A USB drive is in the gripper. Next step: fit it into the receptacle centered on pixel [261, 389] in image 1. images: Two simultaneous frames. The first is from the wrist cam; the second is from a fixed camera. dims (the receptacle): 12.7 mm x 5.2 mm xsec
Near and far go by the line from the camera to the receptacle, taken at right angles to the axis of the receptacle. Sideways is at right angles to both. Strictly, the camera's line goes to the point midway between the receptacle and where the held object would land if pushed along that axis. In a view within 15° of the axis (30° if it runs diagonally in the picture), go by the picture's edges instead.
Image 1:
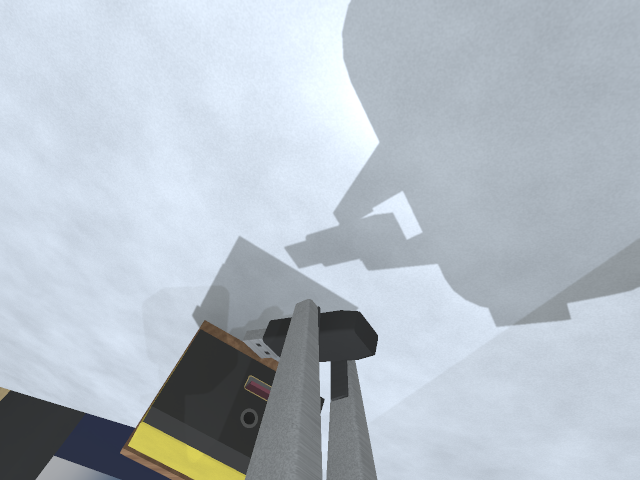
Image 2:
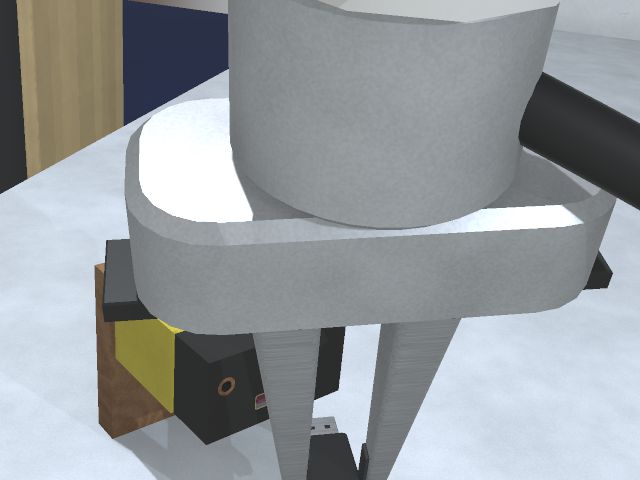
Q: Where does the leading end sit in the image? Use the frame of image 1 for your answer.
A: (254, 344)

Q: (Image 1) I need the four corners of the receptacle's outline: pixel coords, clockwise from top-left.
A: (250, 375), (278, 391), (273, 403), (244, 387)

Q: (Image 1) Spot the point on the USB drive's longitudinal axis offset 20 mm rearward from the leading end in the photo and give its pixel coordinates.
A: (295, 340)

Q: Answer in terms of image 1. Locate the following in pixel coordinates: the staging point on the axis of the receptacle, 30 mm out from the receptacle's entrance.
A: (293, 361)

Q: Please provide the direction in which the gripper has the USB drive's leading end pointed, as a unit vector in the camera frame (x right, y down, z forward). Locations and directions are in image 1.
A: [-0.81, 0.22, 0.54]

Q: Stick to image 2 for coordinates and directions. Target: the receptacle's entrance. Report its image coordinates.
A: (270, 396)

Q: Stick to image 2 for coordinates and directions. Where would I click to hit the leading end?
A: (316, 422)

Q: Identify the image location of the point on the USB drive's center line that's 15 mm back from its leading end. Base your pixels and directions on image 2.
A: (324, 450)

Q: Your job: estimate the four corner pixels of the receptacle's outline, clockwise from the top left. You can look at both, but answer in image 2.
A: (256, 396), (286, 384), (285, 397), (255, 409)

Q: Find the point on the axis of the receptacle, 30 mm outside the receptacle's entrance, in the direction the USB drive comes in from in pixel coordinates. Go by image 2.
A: (326, 443)

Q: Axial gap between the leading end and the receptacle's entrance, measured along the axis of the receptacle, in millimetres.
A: 11.7 mm

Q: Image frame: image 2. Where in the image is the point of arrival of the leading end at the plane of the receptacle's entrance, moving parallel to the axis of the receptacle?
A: (296, 405)

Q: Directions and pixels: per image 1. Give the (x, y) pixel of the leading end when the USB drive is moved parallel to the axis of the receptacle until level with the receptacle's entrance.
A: (244, 356)

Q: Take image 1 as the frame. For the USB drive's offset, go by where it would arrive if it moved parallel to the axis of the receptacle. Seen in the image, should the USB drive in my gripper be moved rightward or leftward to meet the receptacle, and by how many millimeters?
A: Rightward, 8.5 mm

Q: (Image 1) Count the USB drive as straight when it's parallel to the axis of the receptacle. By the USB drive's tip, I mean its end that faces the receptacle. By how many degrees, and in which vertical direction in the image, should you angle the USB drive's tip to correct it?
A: 10° down

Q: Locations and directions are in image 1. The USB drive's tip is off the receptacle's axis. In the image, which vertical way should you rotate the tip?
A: Down

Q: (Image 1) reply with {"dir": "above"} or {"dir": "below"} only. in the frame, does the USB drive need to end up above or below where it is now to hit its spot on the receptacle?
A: {"dir": "below"}

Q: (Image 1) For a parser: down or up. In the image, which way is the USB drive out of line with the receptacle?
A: up

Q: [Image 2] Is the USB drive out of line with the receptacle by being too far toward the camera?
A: No
